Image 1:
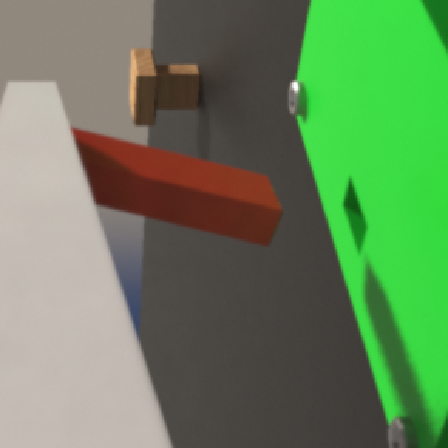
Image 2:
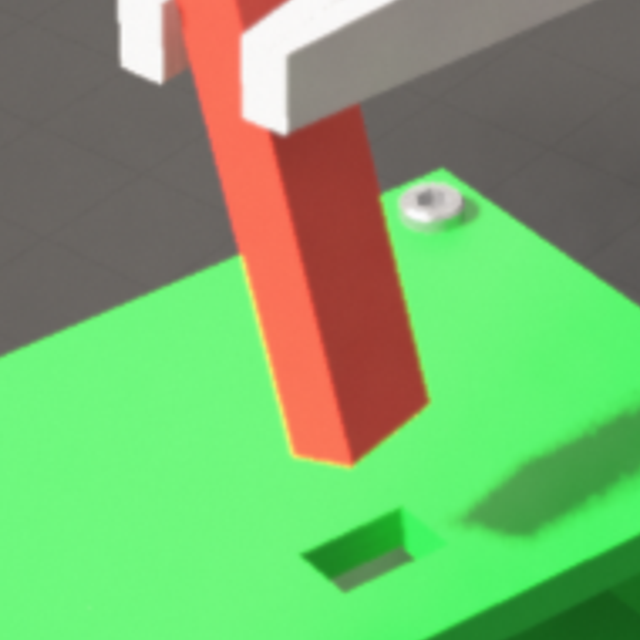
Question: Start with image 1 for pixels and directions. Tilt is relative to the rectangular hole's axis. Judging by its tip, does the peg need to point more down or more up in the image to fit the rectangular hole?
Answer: up
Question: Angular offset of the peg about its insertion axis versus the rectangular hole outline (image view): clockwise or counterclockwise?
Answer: counterclockwise
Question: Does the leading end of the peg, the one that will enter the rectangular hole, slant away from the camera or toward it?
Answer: away
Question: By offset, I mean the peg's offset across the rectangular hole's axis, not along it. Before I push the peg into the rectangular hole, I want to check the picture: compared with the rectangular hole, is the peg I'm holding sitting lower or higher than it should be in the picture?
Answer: higher
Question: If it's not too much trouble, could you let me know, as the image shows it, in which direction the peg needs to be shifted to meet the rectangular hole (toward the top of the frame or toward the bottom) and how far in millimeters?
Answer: Toward the bottom of the frame, 1 mm
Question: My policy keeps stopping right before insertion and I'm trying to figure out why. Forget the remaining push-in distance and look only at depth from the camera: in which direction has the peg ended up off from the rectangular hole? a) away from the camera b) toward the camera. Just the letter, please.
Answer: a
